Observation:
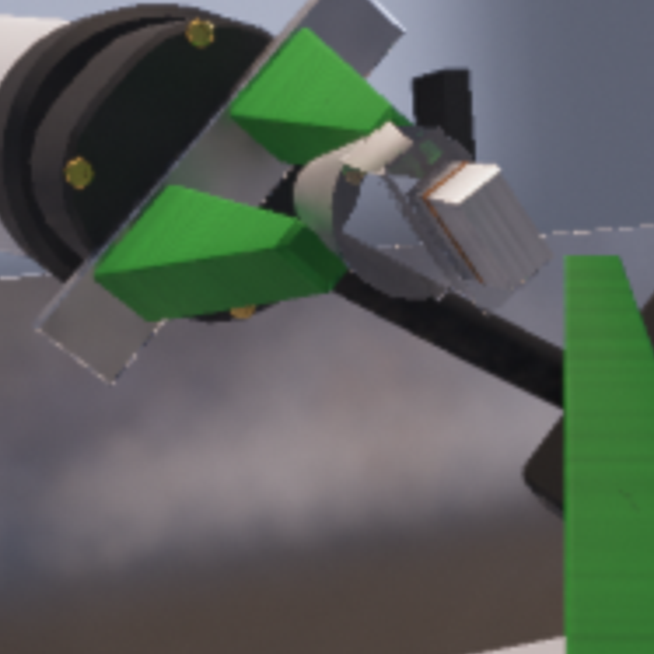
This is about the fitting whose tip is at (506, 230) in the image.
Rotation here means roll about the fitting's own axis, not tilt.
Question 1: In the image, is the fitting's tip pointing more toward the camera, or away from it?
Toward
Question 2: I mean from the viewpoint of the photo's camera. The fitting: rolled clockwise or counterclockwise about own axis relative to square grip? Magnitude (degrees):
13 degrees clockwise
